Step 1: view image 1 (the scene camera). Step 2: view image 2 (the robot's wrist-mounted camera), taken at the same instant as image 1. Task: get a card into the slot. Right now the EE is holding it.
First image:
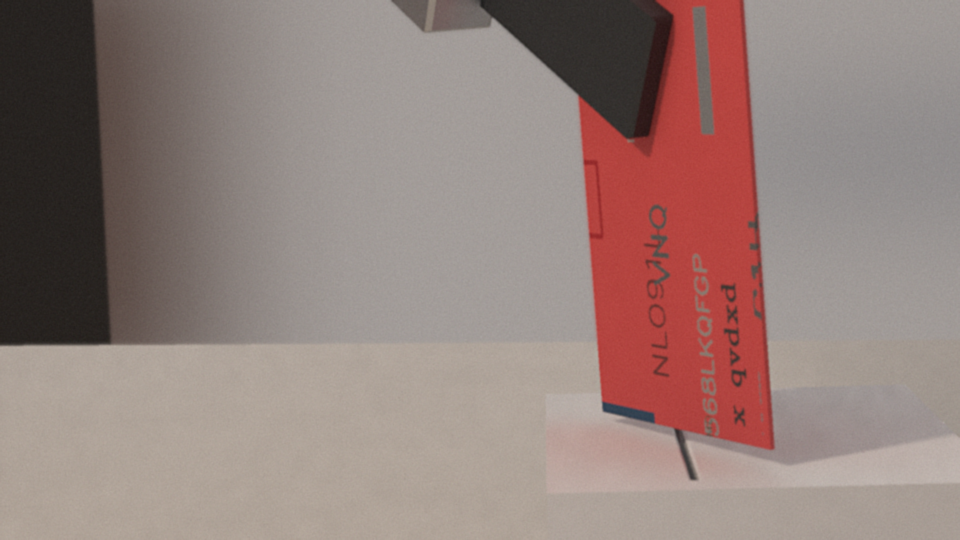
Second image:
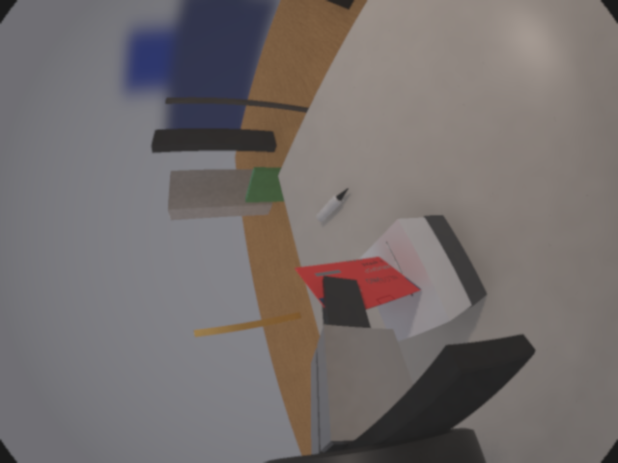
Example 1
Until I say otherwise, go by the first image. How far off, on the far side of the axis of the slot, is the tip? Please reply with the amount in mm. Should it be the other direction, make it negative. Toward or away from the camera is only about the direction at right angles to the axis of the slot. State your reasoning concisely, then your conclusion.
The first image: tip at [683, 429], slot at [684, 447]
The second image: tip at [398, 272], slot at [399, 268]
Let g be the gap along the axis, d the offset away from the first image's camera, and s the offset to the right in the first image
s ≈ -0.1 mm
In the first image it looks 3.2 mm out along the axis: 0.98 g + 0.19 d = 3.2
In the second image it looks 3.3 mm across the axis (down is positive): 0.97 d + 0.24 s = 3.3
Solving: g = 2.6 mm, d = 3.4 mm
Answer: 3.4

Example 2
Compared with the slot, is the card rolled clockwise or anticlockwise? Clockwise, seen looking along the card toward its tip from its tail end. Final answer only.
anticlockwise

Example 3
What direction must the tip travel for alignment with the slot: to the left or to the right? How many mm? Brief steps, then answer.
Tip at [683, 429], slot at [684, 447]
Gap along the axis ≈ 2.6 mm
Pushed straight in, it lands at [683, 443]
Its miss has a component of 0.8 px to the left
Scale that way ≈ 5.63 px/mm
Offset = 0.8 / 5.63 = 0.1 mm
Answer: right, 0.1 mm

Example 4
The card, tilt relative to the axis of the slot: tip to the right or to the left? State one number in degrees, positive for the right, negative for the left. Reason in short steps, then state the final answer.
Tip at [683, 429]
50 mm back along its center line: [663, 151]
If it were straight, that would be at [677, 151]
The difference has a component of 14.2 px to the left
At about 5.68 px/mm, that's 14.2 / 5.68 = 2.5 mm
Its tail end leans asin(2.5 / 50) = 3° that way, so its tip points to the right
Answer: 3

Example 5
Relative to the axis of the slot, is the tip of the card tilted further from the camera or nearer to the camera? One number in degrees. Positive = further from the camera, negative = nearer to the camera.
0

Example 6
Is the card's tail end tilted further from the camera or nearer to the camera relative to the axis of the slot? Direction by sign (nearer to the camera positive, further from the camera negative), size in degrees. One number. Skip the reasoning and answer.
0

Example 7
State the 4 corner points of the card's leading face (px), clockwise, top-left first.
[606, 413], [610, 412], [770, 448], [765, 449]

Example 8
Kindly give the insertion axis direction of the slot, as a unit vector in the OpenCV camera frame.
[0.03, 0.99, 0.11]

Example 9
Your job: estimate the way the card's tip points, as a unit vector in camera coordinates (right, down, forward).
[0.08, 0.99, 0.11]

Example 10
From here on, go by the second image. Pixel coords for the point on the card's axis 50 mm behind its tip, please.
[354, 282]

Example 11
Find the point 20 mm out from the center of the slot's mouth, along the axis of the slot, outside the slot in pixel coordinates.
[383, 272]

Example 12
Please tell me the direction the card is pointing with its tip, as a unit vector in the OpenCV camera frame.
[0.88, -0.04, 0.48]

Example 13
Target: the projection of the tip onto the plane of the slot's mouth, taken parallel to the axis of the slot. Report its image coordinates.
[400, 271]

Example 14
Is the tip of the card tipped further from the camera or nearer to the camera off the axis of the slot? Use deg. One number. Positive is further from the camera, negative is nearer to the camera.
3

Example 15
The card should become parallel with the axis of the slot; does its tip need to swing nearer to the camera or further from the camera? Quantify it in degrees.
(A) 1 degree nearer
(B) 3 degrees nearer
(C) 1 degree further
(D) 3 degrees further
B
